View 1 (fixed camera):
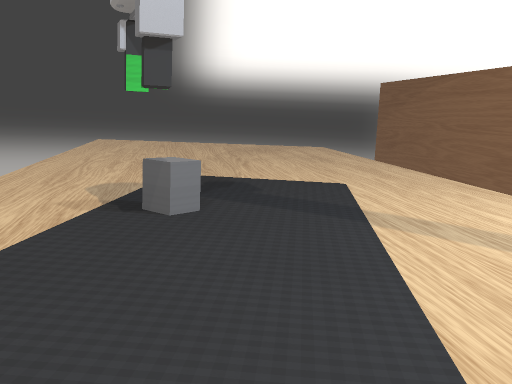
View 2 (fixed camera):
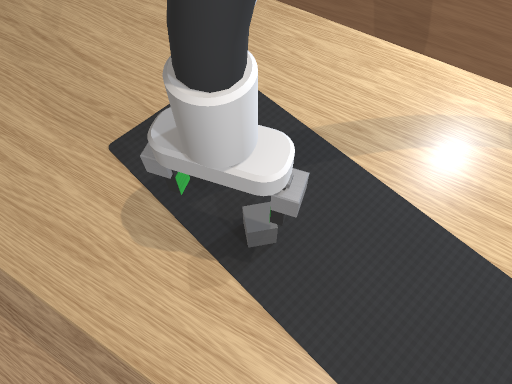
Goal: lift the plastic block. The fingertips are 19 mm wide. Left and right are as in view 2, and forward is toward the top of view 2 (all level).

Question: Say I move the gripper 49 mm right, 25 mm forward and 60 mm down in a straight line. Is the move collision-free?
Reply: Yes.
